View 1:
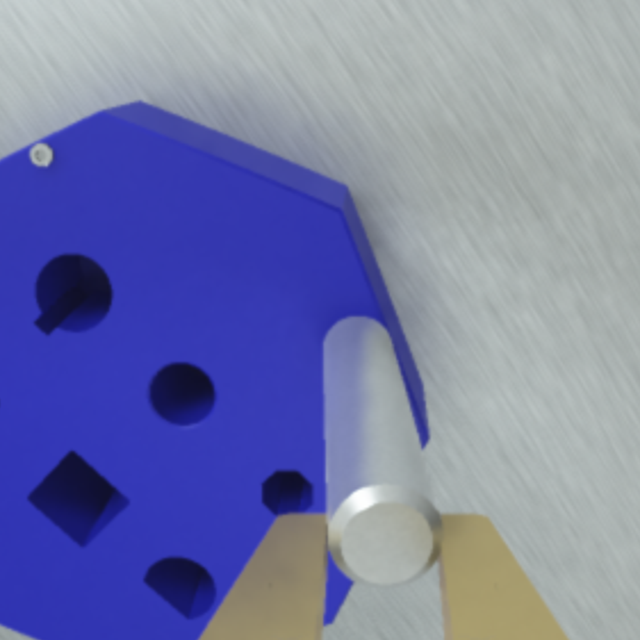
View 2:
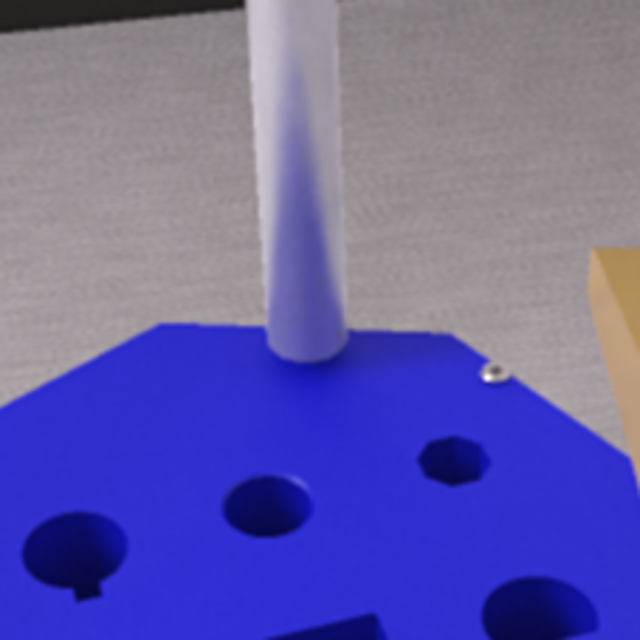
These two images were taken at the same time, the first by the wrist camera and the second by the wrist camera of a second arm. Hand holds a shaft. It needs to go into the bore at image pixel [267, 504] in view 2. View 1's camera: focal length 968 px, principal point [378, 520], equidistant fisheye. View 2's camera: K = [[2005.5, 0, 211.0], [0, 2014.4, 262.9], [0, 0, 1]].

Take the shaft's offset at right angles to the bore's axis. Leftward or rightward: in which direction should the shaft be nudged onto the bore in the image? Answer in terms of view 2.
Leftward
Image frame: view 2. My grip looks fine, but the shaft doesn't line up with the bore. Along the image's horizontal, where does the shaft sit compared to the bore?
To the right of it.
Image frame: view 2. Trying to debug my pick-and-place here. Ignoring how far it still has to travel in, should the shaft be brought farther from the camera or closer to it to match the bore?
Closer
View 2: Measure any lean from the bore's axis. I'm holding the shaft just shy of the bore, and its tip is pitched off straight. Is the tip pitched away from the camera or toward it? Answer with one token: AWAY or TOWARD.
TOWARD
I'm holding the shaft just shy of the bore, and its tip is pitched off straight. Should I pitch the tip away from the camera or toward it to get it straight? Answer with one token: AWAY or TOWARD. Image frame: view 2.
AWAY
